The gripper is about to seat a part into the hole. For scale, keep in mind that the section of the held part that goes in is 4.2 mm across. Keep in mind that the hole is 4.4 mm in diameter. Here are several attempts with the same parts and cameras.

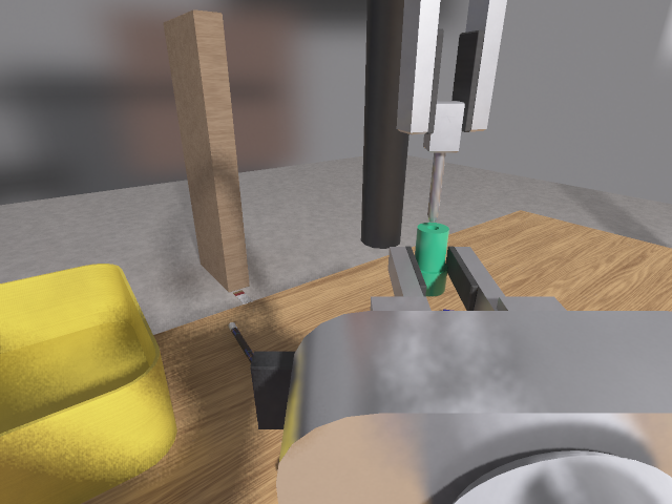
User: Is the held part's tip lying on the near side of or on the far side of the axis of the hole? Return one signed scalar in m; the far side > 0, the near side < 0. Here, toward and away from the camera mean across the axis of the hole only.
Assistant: 0.0009

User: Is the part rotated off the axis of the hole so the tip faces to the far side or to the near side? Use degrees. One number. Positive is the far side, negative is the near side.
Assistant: 0

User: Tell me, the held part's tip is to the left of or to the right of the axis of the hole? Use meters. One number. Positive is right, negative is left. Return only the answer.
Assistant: -0.0006
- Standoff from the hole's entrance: 0.0023 m

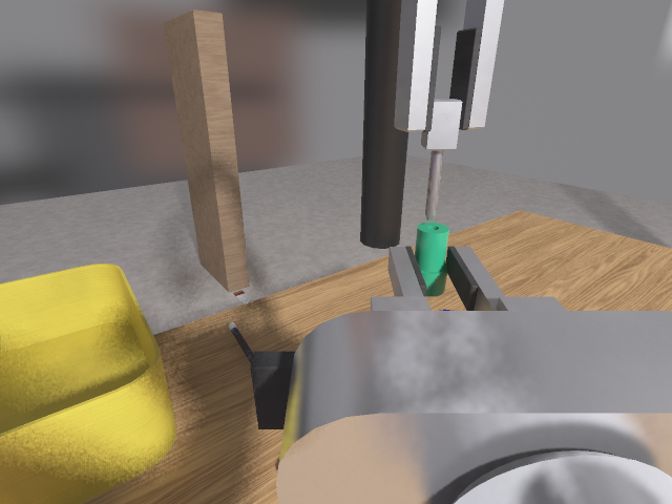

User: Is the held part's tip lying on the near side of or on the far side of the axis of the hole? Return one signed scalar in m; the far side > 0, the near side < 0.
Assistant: 0.0006

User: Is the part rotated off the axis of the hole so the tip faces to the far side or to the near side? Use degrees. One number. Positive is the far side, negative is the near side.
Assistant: 0

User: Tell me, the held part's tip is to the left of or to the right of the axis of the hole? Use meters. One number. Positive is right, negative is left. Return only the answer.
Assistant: -0.0015
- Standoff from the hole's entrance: 0.0030 m

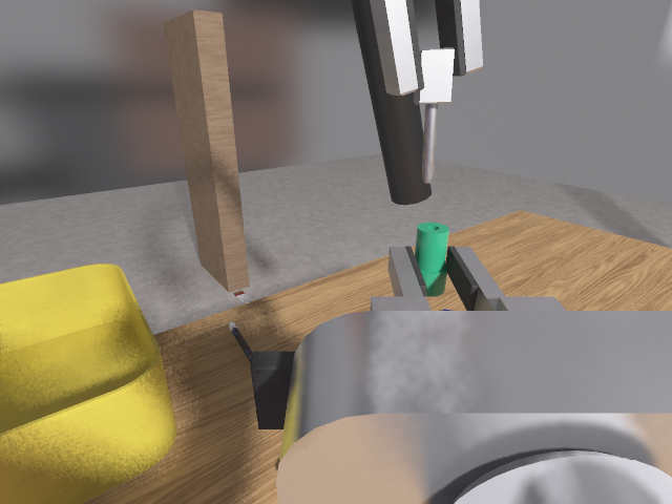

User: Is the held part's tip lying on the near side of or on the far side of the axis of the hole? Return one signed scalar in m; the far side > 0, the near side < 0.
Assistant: -0.0018

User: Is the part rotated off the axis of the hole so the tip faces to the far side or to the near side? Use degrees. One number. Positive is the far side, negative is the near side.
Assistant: -3

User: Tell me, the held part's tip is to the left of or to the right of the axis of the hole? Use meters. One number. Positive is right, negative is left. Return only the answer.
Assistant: -0.0039
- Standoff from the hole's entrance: 0.0178 m

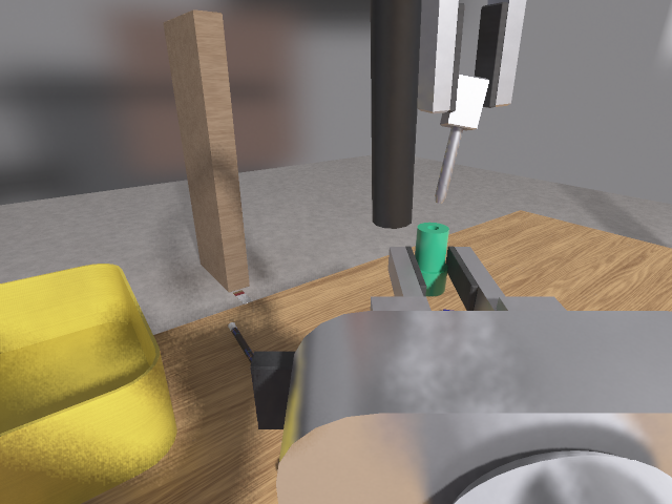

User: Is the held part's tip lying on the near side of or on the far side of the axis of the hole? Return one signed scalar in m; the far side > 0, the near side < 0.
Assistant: -0.0017

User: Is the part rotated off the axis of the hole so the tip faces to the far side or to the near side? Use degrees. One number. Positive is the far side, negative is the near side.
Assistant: -11

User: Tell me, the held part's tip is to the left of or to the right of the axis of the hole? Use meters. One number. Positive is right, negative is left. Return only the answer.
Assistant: 0.0010
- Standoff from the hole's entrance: 0.0105 m

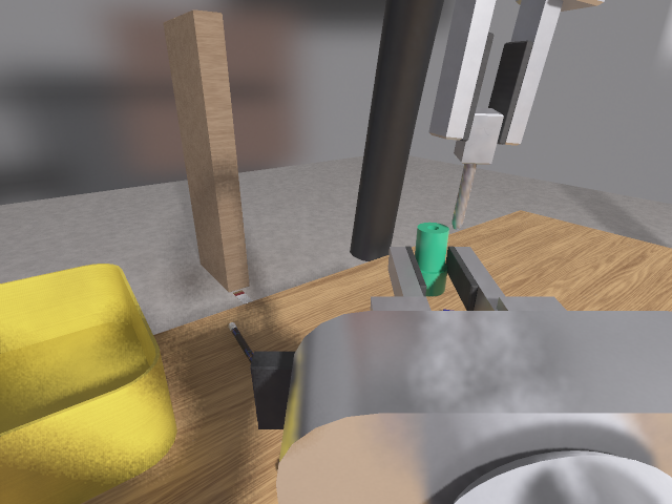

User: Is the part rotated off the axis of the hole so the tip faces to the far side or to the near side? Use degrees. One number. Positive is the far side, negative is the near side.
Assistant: 6

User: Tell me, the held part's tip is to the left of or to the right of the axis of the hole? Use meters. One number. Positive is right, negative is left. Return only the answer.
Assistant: 0.0084
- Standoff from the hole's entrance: 0.0003 m

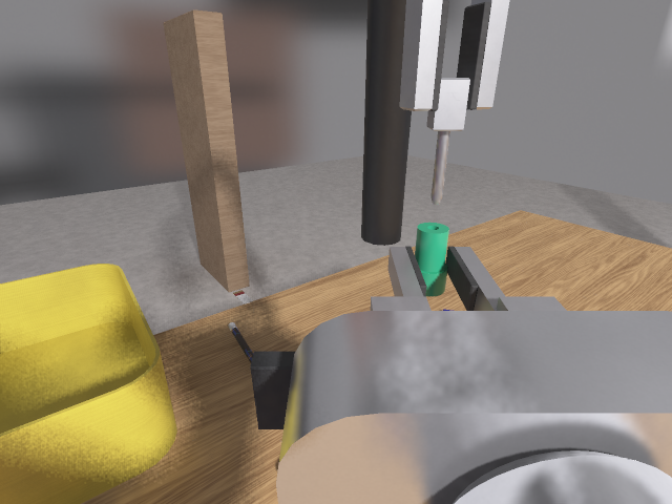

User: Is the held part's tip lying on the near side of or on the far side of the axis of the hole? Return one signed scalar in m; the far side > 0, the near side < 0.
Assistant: 0.0000

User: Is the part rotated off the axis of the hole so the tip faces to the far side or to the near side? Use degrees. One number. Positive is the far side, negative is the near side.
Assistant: 0

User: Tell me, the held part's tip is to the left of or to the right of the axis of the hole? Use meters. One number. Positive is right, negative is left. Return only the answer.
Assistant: 0.0000
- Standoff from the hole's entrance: 0.0096 m

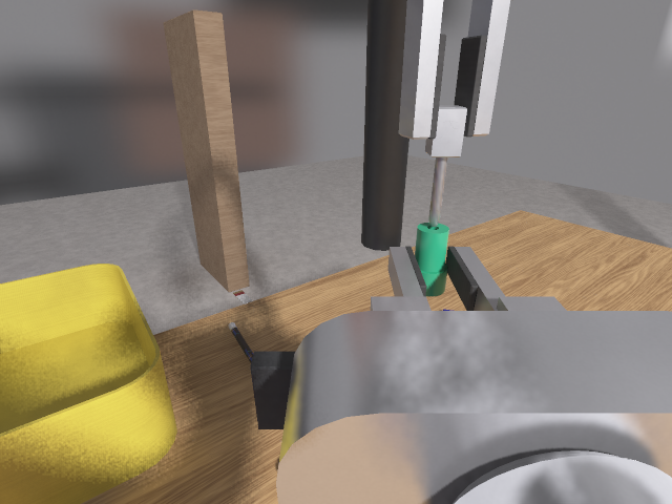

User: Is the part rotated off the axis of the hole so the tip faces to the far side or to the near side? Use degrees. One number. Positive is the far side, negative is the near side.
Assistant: 0

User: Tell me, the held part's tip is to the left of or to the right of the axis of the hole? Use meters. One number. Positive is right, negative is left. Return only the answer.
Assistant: 0.0000
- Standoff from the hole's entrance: 0.0008 m
